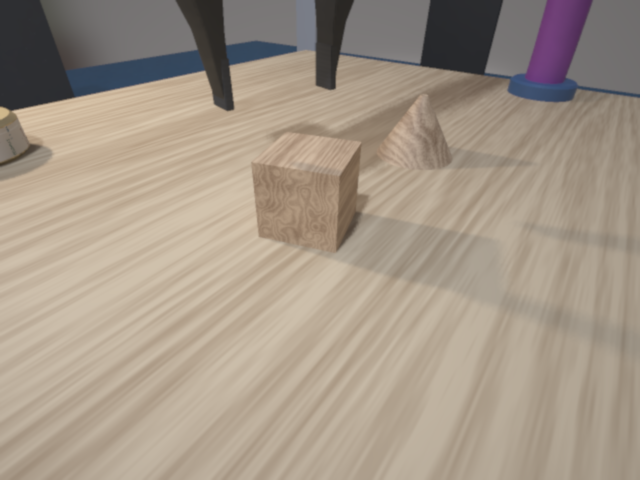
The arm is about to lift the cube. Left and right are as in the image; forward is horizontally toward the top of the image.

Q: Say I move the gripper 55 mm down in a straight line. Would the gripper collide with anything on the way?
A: No.
